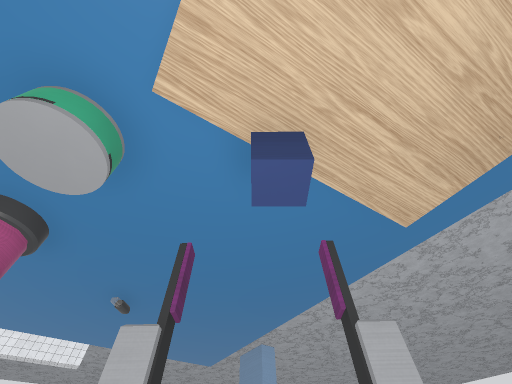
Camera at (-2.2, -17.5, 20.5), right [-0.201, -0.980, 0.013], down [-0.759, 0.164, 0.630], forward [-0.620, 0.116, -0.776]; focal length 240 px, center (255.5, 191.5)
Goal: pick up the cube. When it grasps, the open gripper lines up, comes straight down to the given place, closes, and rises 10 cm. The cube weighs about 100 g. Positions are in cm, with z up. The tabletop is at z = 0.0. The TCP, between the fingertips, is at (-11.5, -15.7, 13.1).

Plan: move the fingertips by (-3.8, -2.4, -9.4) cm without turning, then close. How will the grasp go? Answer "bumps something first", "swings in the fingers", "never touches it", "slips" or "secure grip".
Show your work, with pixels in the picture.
Open fingertips: (255, 184) and (325, 182)
Their height above the table: 3.7 cm
Way in: a finger hits the cube at (253, 196).
Answer: bumps something first
